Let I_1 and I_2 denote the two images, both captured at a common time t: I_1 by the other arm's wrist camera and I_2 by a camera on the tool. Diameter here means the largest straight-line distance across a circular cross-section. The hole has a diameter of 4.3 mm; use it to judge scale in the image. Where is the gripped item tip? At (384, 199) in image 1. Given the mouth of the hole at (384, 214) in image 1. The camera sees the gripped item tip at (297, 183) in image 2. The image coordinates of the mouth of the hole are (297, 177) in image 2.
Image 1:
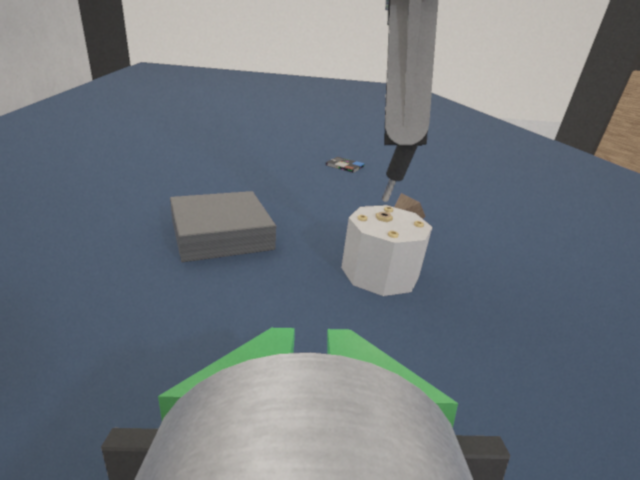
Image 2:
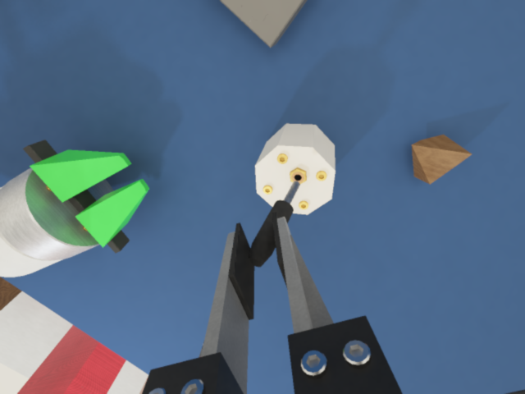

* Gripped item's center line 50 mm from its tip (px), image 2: (255, 261)
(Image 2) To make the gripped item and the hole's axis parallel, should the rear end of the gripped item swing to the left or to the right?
Right
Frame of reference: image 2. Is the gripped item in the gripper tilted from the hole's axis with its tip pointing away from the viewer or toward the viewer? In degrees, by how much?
Toward, 15 degrees
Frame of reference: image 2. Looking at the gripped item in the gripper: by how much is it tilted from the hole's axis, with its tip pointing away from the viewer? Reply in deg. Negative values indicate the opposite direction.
-15
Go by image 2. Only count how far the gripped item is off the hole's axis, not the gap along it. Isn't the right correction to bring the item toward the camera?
No
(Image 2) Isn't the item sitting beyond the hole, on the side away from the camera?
No
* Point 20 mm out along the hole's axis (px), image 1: (391, 182)
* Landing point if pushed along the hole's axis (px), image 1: (381, 213)
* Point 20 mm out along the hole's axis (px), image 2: (294, 197)
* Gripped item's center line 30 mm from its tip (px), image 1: (402, 157)
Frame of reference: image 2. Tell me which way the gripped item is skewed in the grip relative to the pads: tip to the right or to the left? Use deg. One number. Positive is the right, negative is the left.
33
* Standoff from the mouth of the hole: 8.8 mm
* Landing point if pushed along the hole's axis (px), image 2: (298, 174)
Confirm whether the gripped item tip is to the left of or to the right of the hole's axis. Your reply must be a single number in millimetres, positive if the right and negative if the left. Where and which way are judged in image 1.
-1.6
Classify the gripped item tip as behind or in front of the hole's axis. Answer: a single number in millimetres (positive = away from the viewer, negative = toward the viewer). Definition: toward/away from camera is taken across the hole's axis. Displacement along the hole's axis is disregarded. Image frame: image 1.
0.7
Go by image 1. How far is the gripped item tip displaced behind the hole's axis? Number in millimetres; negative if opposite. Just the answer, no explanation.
0.7
